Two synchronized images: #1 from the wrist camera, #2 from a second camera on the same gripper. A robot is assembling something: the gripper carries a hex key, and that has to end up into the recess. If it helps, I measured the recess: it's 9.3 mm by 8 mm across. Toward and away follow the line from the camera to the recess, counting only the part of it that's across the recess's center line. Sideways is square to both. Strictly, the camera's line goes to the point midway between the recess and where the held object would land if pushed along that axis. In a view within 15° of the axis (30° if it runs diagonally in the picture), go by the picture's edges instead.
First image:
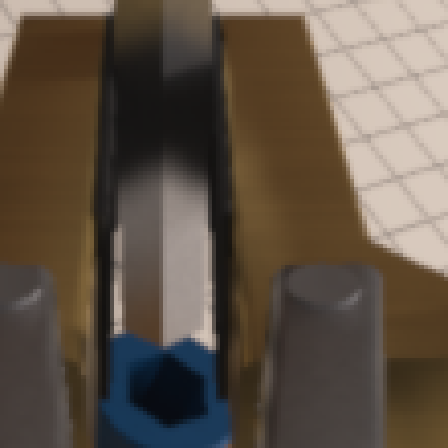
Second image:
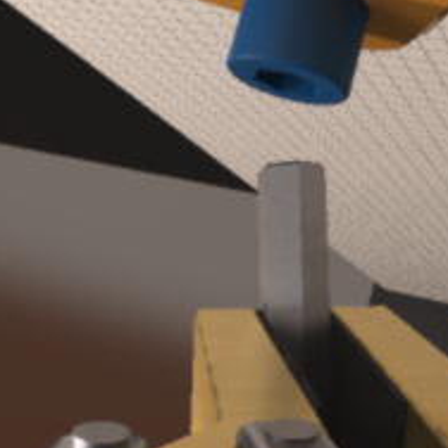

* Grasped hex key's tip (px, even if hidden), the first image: (162, 313)
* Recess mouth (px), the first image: (167, 389)
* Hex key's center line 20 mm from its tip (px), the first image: (162, 170)
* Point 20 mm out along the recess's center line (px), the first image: (235, 263)
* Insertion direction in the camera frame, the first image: [-0.30, 0.71, 0.64]
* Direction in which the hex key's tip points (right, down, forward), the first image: [0.00, 0.74, 0.68]
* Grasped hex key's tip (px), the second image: (290, 165)
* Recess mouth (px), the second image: (286, 83)
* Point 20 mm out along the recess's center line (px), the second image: (242, 238)
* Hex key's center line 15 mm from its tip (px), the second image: (294, 288)
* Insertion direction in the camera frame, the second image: [0.30, -0.94, 0.17]
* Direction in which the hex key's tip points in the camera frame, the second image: [0.00, -0.98, 0.19]
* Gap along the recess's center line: 9.4 mm
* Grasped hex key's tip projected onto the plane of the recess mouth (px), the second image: (310, 94)
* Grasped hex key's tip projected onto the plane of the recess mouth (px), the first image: (133, 371)

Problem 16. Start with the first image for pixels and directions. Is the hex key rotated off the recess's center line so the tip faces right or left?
Right

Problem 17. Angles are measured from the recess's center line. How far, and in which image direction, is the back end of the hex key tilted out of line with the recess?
16° to the left

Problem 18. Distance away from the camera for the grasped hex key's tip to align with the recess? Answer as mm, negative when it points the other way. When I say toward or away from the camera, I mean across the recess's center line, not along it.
-0.1

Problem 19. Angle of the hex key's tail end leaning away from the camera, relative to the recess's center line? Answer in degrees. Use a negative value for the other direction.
-7

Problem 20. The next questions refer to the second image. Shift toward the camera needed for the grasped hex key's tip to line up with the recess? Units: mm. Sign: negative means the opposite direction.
1.9

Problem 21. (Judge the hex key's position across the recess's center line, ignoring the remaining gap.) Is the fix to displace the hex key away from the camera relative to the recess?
No
